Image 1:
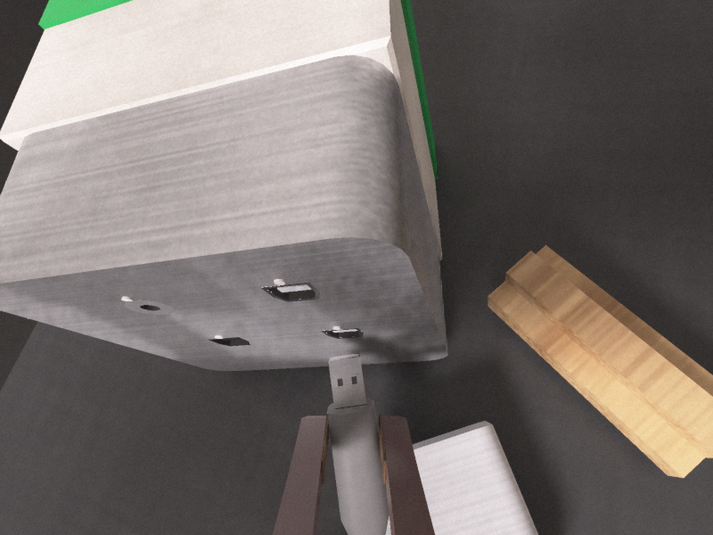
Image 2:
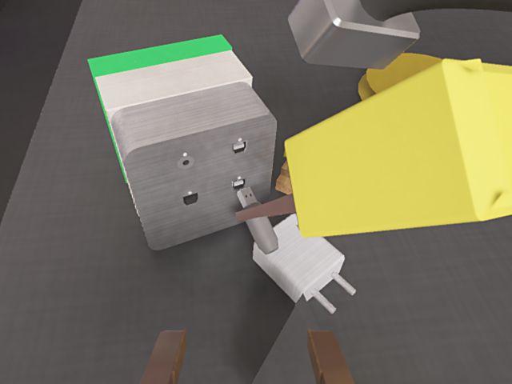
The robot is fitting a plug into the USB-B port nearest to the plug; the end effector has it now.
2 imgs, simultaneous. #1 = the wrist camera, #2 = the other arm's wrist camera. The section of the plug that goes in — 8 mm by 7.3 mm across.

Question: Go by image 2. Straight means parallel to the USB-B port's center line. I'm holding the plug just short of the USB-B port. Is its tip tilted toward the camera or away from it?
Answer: Toward the camera.
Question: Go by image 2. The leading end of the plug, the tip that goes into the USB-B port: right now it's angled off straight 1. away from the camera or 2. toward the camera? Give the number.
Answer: 2
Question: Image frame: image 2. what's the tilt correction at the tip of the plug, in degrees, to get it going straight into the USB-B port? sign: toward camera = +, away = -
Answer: -19°
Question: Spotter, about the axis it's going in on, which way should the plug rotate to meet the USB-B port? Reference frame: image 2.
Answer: Counterclockwise
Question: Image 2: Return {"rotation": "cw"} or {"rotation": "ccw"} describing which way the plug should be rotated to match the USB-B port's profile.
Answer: {"rotation": "ccw"}
